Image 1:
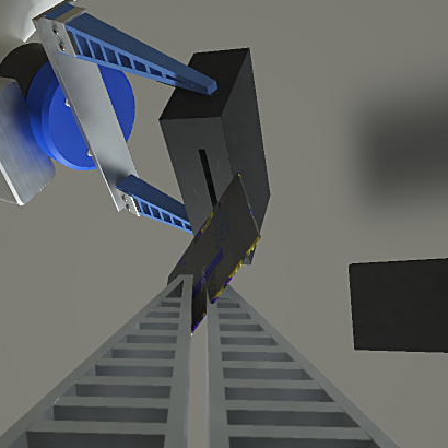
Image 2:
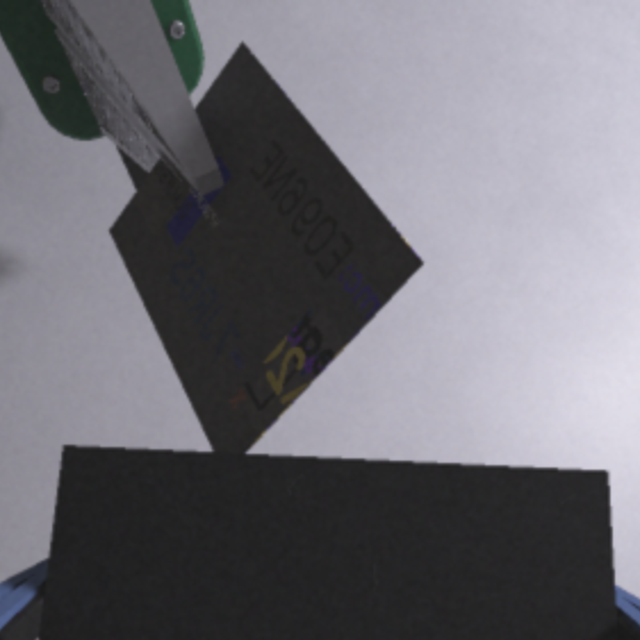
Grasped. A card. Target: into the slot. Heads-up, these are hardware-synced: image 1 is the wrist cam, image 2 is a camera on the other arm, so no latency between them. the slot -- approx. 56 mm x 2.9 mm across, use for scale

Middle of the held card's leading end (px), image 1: [202, 227]
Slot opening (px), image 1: [214, 201]
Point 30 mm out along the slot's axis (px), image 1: [196, 249]
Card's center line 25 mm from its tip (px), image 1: [202, 245]
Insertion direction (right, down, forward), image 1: [0.28, -0.77, 0.57]
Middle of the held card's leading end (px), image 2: [316, 376]
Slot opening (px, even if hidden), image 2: [337, 487]
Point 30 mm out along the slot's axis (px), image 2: [343, 331]
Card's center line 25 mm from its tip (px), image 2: [266, 294]
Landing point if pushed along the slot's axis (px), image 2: [312, 488]
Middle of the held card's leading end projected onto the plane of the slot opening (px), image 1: [214, 193]
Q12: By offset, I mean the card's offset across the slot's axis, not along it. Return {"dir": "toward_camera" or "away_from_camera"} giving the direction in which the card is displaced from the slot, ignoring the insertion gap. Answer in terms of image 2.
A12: {"dir": "away_from_camera"}
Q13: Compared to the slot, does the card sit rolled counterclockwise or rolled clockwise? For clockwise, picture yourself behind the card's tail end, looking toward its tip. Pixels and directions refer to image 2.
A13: Clockwise
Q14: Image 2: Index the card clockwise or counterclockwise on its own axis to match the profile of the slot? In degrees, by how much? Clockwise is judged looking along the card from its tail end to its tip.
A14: 41° counterclockwise
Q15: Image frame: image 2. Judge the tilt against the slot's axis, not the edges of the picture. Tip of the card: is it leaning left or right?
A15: Right.
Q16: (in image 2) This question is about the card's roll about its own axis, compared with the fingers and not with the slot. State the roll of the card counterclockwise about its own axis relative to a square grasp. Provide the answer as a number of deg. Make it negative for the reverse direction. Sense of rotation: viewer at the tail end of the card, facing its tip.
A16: -32
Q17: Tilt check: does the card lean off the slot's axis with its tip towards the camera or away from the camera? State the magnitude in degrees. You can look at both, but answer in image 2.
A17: 21° towards
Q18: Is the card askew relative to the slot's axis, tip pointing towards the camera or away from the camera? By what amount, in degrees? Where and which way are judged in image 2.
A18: 21° towards
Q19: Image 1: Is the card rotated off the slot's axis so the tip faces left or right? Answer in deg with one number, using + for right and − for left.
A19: -6
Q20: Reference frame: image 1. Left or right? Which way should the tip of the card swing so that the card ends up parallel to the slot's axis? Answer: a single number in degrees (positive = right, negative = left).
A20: +6
